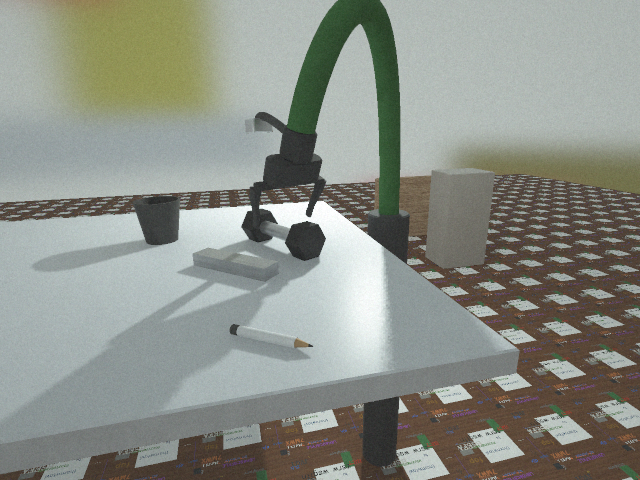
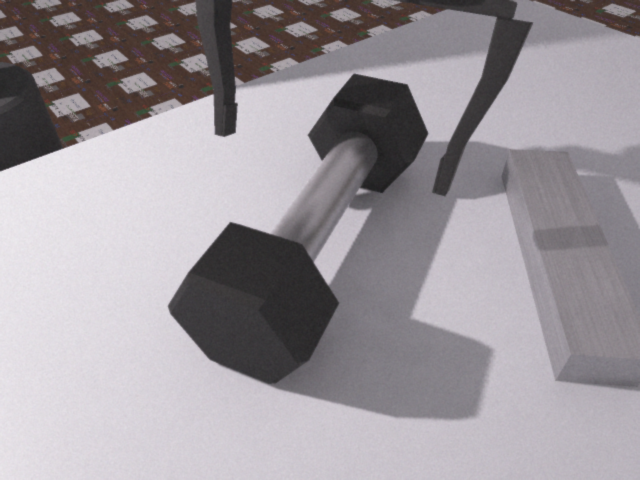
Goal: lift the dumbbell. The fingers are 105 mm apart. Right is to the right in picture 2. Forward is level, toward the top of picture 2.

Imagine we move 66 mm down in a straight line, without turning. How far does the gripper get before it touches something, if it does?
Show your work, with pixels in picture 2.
Path of the gripper's tip: (325, 160) to (325, 256)
Height above the table: 49 mm to -17 mm
After 48 mm, a finger hits the table at (242, 203).
Answer: About 48 mm
